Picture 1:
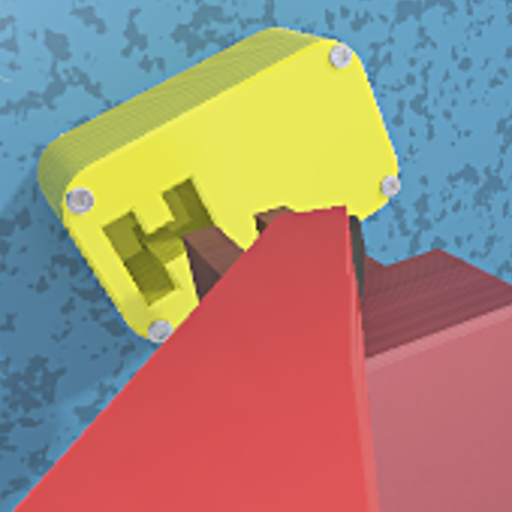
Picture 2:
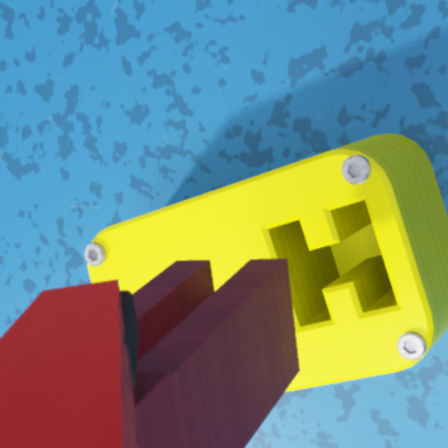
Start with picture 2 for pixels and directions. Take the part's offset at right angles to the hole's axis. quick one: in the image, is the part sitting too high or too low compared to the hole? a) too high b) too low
b

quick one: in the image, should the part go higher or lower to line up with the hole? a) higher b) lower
a

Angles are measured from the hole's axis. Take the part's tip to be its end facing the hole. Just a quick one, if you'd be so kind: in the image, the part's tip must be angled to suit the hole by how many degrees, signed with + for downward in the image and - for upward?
+5°

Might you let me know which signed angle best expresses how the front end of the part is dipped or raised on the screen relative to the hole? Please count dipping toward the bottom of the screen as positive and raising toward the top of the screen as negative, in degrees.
-5°

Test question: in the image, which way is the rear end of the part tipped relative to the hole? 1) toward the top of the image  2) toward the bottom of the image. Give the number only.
2

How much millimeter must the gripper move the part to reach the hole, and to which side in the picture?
6.9 mm to the right

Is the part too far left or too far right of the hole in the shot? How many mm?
Left, 6.9 mm

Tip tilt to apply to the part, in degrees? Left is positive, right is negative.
-5°

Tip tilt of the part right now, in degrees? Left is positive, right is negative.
+5°

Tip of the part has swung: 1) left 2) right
1

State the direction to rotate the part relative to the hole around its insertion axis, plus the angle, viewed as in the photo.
counterclockwise, 15°

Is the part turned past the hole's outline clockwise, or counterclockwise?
clockwise

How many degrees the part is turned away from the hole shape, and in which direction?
15° clockwise
